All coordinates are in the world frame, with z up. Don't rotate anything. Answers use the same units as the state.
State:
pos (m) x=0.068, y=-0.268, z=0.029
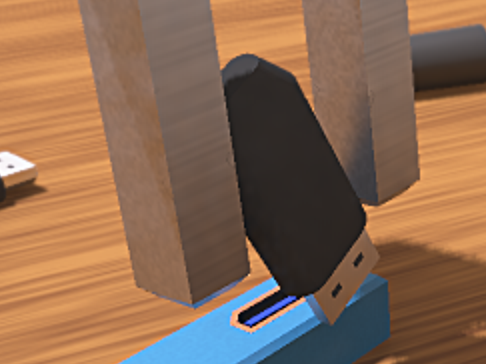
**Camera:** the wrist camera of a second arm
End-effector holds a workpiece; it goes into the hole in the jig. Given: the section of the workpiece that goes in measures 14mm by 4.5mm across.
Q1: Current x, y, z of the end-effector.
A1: x=0.068, y=-0.268, z=0.029
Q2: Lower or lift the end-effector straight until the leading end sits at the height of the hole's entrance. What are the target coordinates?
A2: x=0.068, y=-0.268, z=0.025
